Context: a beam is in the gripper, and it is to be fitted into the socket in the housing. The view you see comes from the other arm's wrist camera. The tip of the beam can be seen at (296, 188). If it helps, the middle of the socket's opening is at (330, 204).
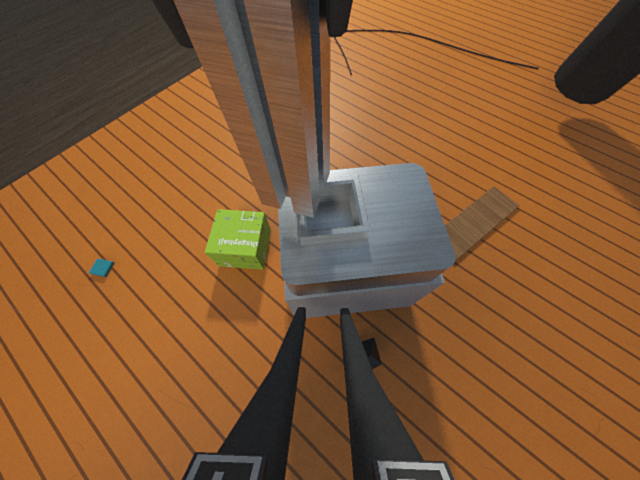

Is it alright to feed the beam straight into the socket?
Not yet. Roll the beam 23.6° anticlockwise, as seen from its rear end. Shift the beam 19 mm to the right and 3 mm toward the viewer. Then push it straight in.

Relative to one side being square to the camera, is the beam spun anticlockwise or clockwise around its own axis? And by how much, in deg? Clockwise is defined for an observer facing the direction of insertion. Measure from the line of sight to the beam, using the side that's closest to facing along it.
clockwise, 28.5°

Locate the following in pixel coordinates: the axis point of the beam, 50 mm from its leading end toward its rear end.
(282, 112)

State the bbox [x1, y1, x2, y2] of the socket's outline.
[303, 181, 360, 229]

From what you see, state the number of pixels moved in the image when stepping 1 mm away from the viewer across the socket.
1.4

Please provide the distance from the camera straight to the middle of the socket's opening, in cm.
16.0 cm

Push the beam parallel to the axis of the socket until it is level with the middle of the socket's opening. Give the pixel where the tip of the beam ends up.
(298, 201)

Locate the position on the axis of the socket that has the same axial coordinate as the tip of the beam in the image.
(331, 191)

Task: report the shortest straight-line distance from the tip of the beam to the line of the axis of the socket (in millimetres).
20 mm
